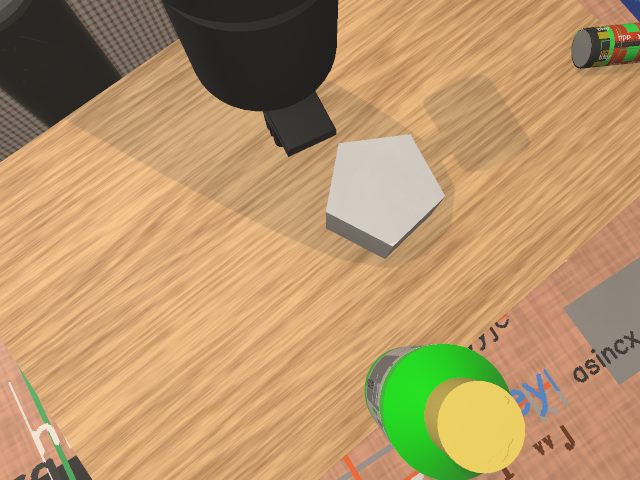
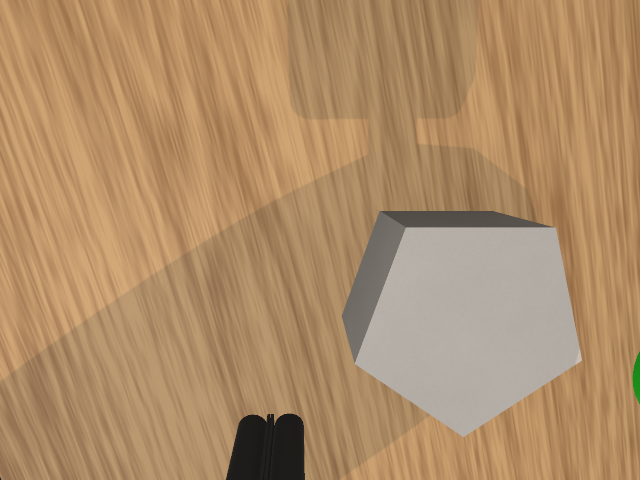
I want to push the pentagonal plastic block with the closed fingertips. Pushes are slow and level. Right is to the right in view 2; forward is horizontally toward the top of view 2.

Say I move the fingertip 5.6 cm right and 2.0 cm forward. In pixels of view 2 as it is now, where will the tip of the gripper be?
(446, 372)

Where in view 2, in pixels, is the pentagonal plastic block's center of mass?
(449, 304)

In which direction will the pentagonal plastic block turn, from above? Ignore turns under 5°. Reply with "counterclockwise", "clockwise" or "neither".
counterclockwise

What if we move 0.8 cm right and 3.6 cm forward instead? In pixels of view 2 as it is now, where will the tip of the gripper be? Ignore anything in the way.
(294, 327)

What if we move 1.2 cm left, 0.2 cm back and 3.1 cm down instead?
(245, 386)
